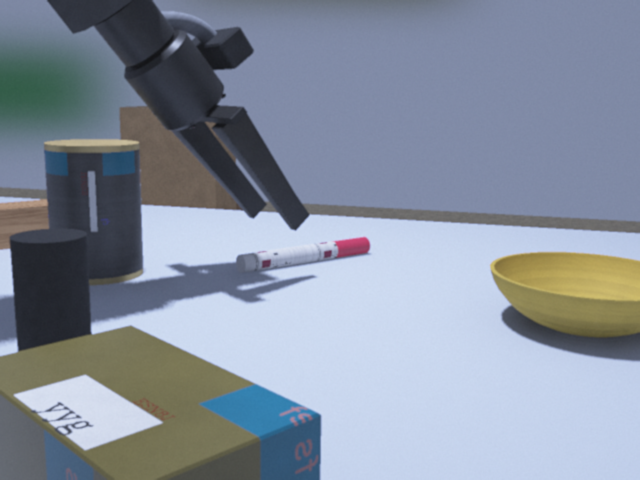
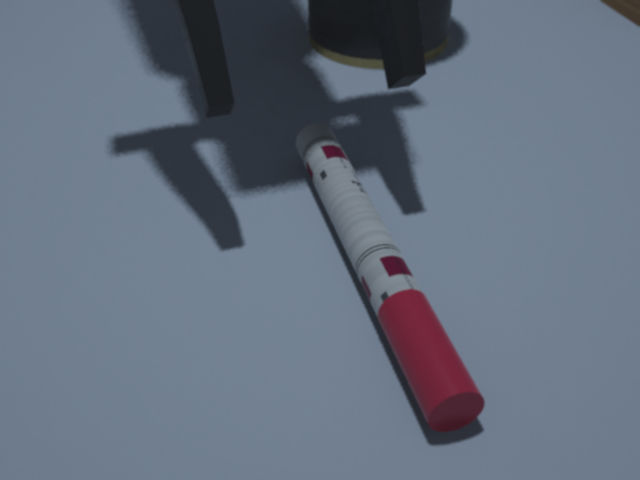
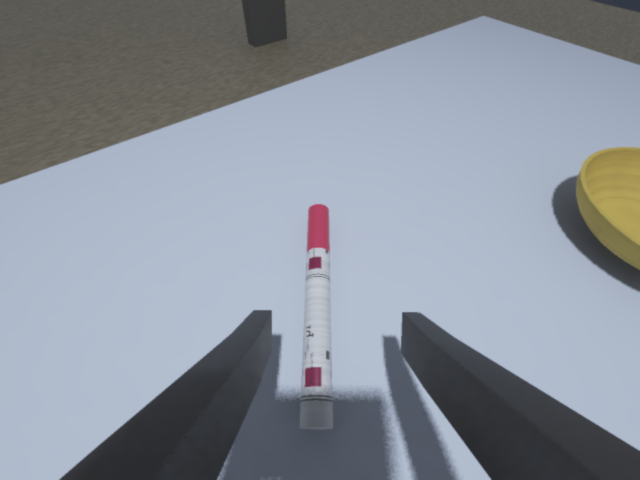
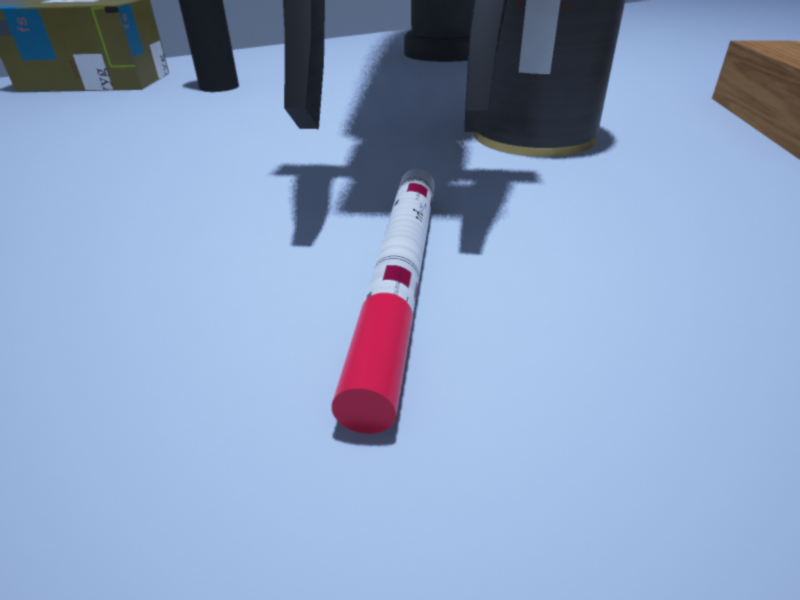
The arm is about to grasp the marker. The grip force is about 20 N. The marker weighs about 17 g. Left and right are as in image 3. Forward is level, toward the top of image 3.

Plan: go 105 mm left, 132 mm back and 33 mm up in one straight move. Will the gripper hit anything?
Yes
